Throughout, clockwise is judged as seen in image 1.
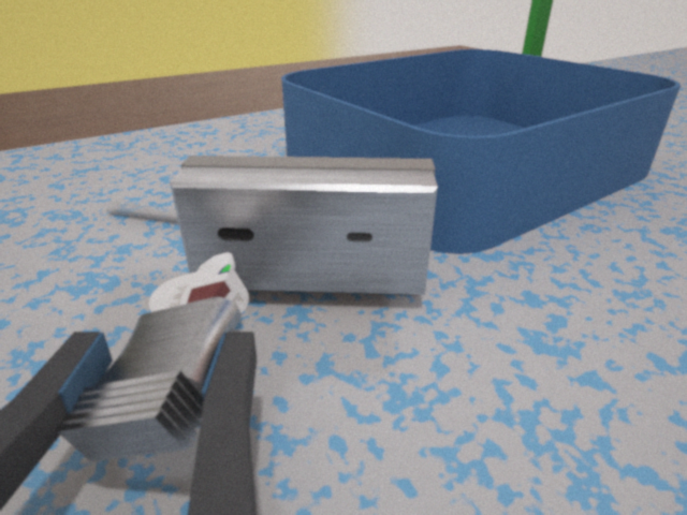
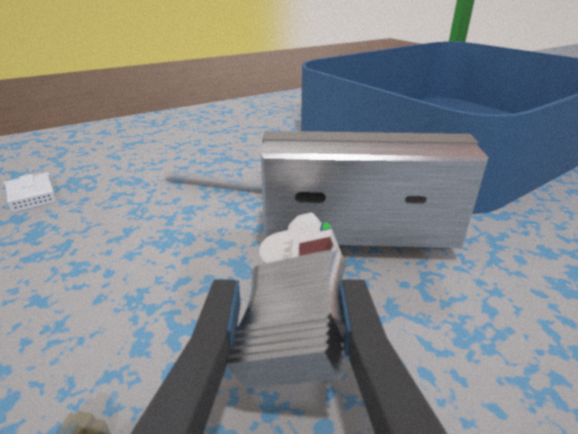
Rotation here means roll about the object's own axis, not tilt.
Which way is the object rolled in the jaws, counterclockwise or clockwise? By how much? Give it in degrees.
counterclockwise, 21°

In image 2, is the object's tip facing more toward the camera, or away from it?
away
